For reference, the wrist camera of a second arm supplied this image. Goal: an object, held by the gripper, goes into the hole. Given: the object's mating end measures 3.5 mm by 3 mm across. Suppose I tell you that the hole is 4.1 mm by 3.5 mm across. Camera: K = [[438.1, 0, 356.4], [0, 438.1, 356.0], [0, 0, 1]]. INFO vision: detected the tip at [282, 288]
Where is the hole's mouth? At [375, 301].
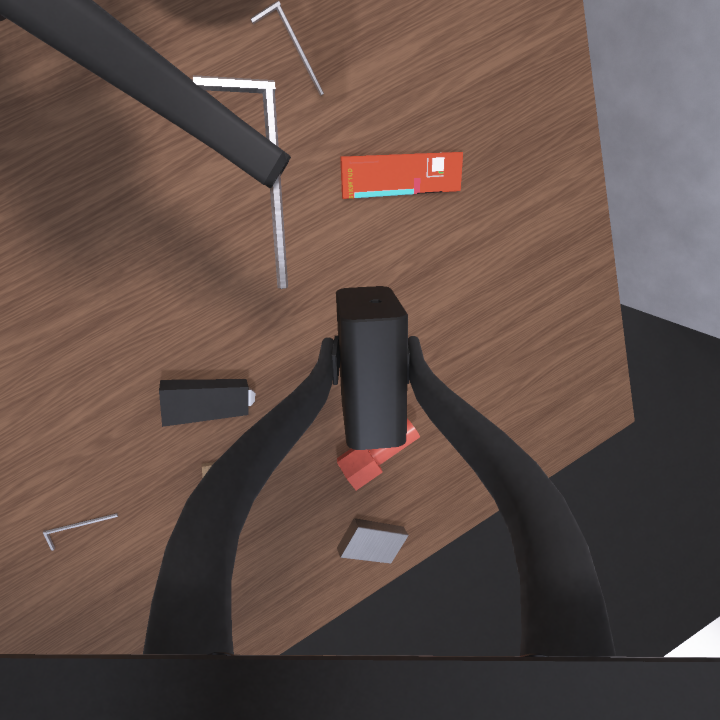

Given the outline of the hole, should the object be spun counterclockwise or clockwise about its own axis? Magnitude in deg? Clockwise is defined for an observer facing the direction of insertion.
Unclear from this view: somewhere between 23° clockwise and 21° counterclockwise. A closer look or another angle would help.
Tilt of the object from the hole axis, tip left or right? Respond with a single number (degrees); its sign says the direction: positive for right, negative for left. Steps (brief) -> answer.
Tip at [282, 288]
50 mm back along its center line: [270, 114]
If it were straight, that would be at [265, 112]
The difference has a component of 3.4 px right
At about 3.55 px/mm, that's 3.4 / 3.55 = 1.0 mm
Its rear end leans asin(1.0 / 50) = 1° that way, so its tip points left
Answer: -1
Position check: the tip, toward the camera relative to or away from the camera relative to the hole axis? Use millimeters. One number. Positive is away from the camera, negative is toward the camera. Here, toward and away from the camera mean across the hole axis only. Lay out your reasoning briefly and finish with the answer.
Tip at [282, 288], hole at [375, 301]
Gap along the axis ≈ 5.4 mm
Pushed straight in, it lands at [284, 304]
Its miss has a component of 1.8 px away from the camera
Scale that way ≈ 0.83 px/mm
Offset = 1.8 / 0.83 = 2.2 mm
Answer: 2.2
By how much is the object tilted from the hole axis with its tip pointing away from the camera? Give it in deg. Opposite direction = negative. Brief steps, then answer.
If it were straight, the object would be seen about 77° from end-on
It's seen about 81° from end-on
Its rear end leans 81 - 77 = 4° away from the camera, so its tip points toward the camera
Answer: -4
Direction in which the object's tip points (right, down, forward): [0.02, 0.95, 0.31]
